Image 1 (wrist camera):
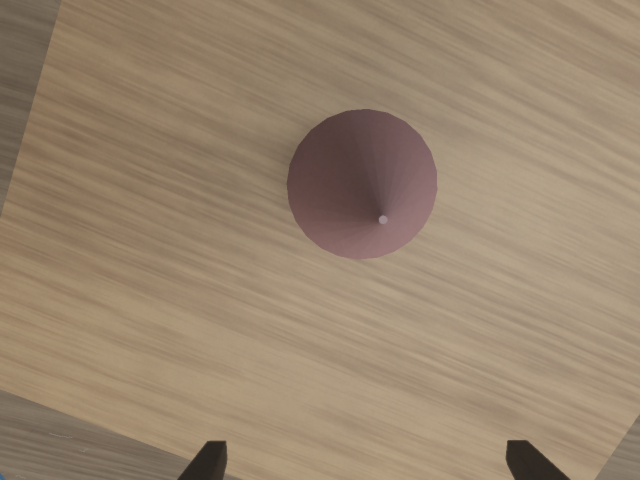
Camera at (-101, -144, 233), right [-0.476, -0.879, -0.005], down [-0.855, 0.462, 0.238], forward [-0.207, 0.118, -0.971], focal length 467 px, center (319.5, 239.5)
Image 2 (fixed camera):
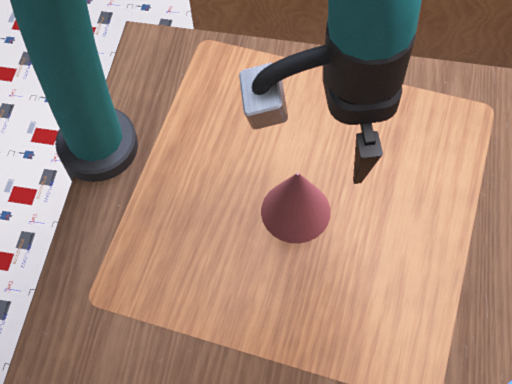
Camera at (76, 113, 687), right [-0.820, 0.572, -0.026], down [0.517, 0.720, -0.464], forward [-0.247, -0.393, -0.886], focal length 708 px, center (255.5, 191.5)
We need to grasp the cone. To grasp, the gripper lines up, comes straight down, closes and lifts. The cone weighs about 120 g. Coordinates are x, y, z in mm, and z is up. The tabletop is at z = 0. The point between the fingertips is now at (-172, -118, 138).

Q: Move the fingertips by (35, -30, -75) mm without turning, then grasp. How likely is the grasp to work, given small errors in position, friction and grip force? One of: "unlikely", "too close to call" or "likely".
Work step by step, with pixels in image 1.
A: Open fingertips: (286, 207) and (465, 206)
Their height above the table: 63 mm
Way in: clear.
The fingers overlap it by 21 mm from their tips.
Width at the pads: 20 mm
Once gripped, the pads press on it about 25° from head-on.
Weight: about 120 g
Center of mass: (365, 193), 0 mm horizontally from the middle of where it's gripped
The pads can hold that.
Answer: likely
